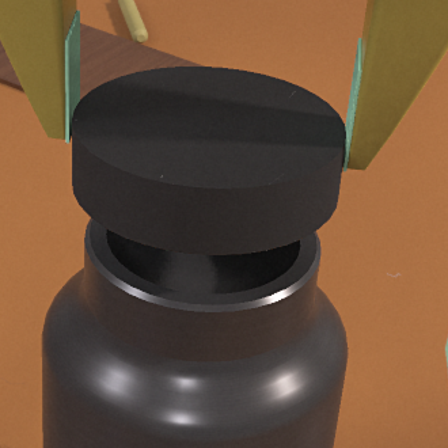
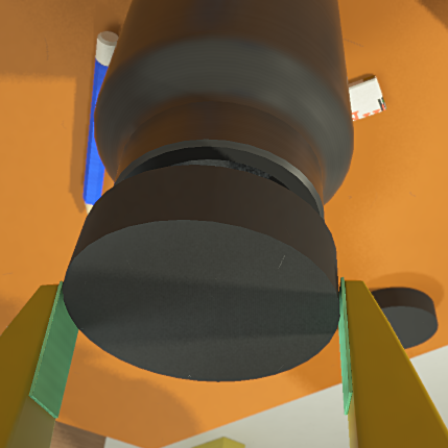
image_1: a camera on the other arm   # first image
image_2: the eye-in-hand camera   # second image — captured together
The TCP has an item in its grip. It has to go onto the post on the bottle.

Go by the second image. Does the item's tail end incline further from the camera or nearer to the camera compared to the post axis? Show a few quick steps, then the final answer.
If it were straight, the item would be seen about 53° from end-on
It's seen about 50° from end-on
Its tail end leans 53 - 50 = 3° nearer to the camera, so its leading end points further from the camera
Answer: nearer
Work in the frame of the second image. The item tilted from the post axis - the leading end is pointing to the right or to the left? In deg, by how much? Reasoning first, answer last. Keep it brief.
Leading end at (211, 261)
10 mm back along its center line: (206, 298)
If it were straight, that would be at (207, 299)
The difference has a component of 1.2 px to the left
At about 4.9 px/mm, that's 1.2 / 4.9 = 0.2 mm
Its tail end leans asin(0.2 / 10) = 1° that way, so its leading end points to the right
Answer: right, 1°
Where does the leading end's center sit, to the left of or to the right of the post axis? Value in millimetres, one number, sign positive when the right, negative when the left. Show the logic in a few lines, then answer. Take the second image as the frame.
Leading end at (211, 261), post at (218, 225)
Gap along the axis ≈ 11.6 mm
Pushed straight on, it lands at (215, 221)
Its miss has a component of 2.9 px to the left
Scale that way ≈ 4.35 px/mm
Offset = 2.9 / 4.35 = 0.7 mm
Answer: -0.7
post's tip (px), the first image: (203, 235)
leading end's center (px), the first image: (205, 185)
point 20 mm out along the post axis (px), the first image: (210, 153)
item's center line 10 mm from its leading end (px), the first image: (208, 141)
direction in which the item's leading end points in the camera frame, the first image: [-0.06, 0.86, 0.50]
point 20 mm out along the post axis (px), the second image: (211, 296)
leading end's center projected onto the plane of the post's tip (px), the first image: (202, 231)
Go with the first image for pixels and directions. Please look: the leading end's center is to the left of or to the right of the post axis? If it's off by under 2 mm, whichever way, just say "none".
none
